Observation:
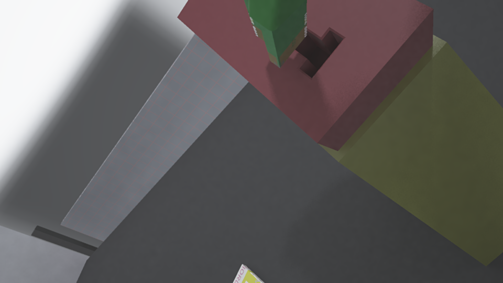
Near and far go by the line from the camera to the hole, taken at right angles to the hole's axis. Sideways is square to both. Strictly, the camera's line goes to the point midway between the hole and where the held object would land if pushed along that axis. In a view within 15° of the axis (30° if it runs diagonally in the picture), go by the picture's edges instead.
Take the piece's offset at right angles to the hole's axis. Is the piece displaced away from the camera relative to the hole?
Yes
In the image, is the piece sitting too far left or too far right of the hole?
Left
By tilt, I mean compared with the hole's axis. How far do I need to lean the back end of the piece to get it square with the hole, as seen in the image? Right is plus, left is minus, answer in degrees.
-15°
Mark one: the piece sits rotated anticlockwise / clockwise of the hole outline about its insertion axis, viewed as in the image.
anticlockwise
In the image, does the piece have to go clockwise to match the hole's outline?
Yes.
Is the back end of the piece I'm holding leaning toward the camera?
Yes.
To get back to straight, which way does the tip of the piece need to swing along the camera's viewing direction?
Toward the camera
